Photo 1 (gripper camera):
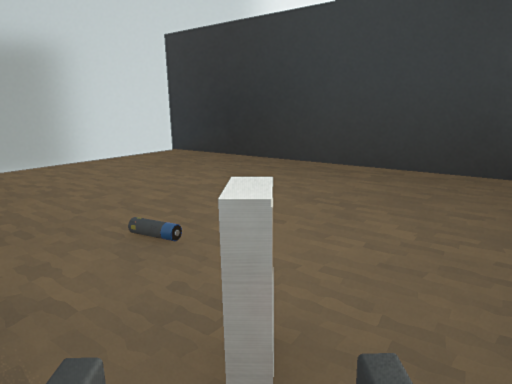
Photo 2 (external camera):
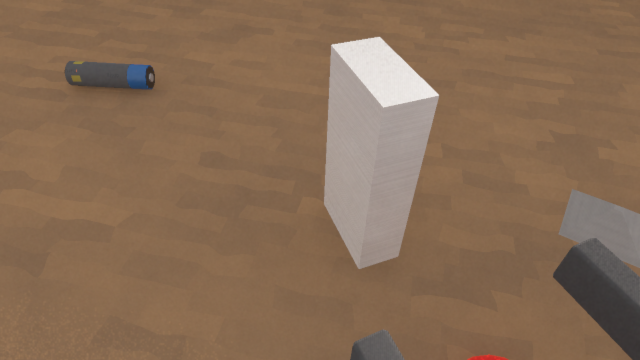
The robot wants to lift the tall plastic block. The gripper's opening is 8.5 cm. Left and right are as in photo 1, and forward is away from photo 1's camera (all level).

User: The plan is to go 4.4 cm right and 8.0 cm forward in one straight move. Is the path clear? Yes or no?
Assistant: No
